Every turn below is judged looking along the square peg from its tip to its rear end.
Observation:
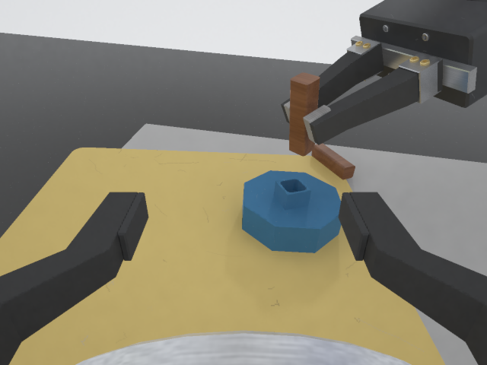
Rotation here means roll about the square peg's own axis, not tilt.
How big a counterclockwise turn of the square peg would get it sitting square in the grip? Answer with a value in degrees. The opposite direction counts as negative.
21.3
